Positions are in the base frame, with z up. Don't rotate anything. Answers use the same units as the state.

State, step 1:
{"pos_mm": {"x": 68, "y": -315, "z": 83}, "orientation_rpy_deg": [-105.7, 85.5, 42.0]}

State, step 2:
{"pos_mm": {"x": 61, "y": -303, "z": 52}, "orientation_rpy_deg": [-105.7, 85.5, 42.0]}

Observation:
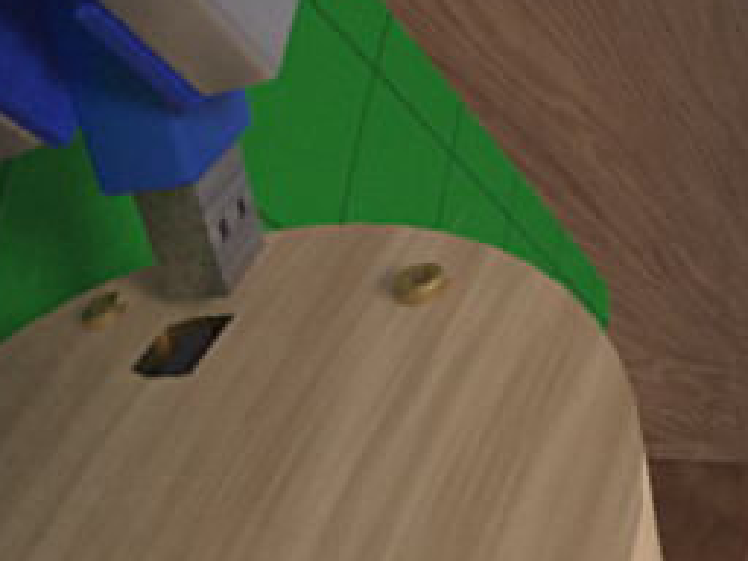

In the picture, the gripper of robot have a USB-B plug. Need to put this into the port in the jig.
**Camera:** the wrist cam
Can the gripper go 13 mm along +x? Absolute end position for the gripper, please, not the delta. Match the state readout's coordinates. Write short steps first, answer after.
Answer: Now at {"x": 61, "y": -303, "z": 52}
Move by {"x": 13, "y": 0, "z": 0}
x: 61 + 13 = 74
y: -303 + 0 = -303
z: 52 + 0 = 52
Final answer: {"x": 74, "y": -303, "z": 52}
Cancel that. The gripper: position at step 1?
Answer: {"x": 68, "y": -315, "z": 83}
